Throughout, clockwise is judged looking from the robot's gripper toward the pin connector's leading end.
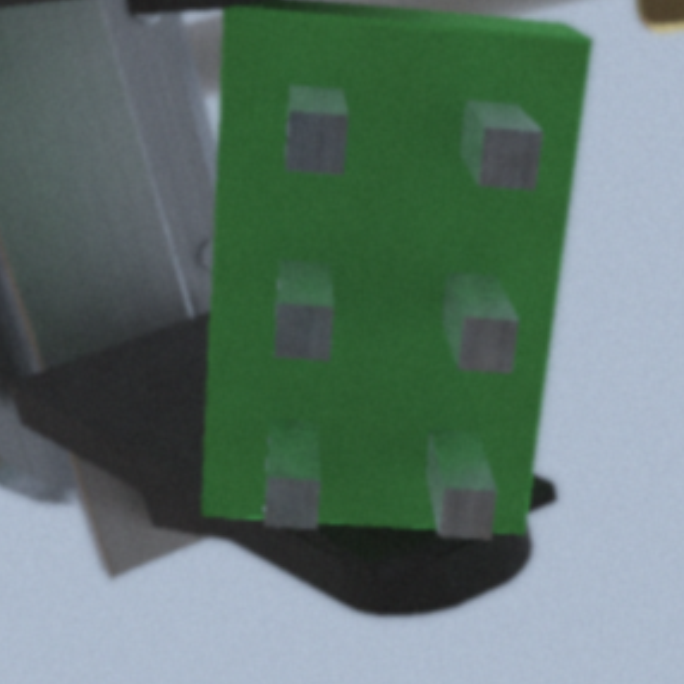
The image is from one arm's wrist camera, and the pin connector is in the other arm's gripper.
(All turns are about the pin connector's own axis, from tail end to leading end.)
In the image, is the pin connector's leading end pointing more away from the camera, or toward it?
Toward
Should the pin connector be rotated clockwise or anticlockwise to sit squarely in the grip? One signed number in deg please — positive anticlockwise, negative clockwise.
-18
